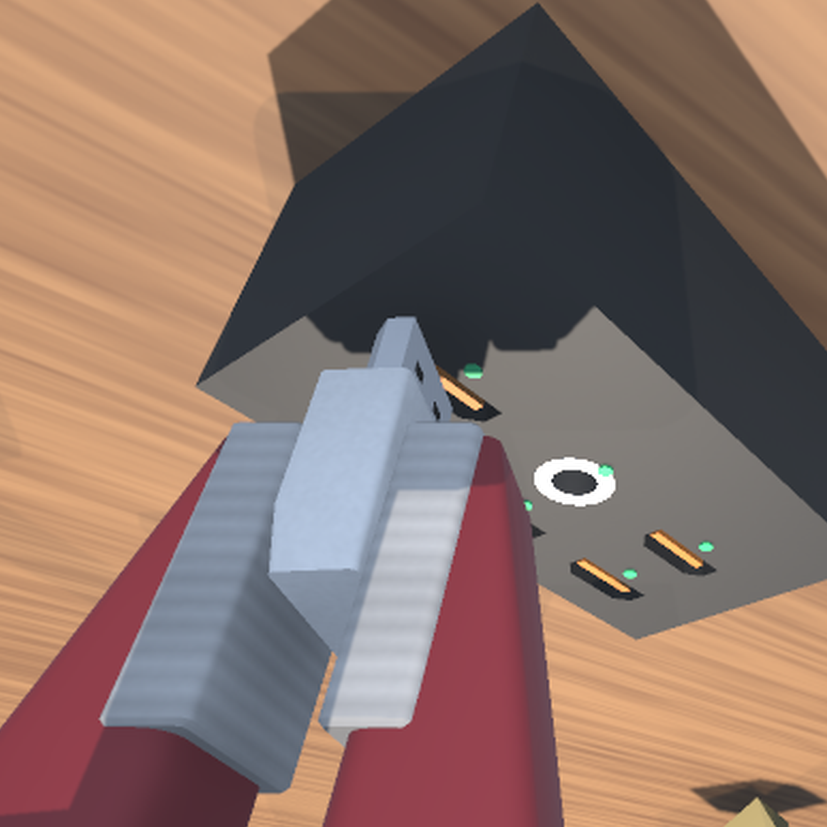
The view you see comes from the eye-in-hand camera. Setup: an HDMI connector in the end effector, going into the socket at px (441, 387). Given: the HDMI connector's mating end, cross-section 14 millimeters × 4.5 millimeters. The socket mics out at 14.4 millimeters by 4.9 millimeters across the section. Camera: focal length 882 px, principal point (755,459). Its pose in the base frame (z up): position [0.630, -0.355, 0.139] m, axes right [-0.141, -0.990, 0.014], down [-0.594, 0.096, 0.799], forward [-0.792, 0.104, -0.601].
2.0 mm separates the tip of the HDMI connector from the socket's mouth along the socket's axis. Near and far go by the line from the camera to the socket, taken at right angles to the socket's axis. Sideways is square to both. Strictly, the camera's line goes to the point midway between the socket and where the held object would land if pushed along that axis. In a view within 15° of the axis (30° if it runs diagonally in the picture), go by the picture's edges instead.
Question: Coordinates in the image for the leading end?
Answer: (414,364)
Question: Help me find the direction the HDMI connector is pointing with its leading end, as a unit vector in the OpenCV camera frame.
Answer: [-0.05, -0.79, 0.62]
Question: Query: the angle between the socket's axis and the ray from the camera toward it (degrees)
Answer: 51 degrees
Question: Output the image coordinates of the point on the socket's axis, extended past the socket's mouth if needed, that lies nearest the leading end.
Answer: (437,400)
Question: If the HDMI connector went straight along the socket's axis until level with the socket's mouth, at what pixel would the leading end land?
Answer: (418,350)
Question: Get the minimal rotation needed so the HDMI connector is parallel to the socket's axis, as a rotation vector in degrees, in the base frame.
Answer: [-2, -1, 0]
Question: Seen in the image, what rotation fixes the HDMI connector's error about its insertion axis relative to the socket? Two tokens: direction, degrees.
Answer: anticlockwise 33
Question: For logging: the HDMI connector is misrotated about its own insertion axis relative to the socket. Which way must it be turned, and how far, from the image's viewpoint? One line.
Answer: counterclockwise 33 degrees
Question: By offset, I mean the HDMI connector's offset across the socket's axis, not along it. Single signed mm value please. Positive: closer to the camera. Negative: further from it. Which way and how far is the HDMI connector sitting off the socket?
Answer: 5.0
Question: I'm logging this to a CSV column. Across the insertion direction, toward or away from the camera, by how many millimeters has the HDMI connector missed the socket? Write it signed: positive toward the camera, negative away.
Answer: 5.0
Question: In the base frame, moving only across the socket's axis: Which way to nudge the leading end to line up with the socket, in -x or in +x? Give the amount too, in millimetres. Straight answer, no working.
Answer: -x, 6.0 mm
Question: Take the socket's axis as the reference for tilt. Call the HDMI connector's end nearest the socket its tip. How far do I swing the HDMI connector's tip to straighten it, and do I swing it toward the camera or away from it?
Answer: 2°, toward the camera
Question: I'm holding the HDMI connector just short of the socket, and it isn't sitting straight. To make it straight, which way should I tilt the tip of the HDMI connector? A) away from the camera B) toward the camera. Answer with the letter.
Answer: B
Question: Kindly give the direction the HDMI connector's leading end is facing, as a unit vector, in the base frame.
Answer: [-0.02, 0.04, -1.00]
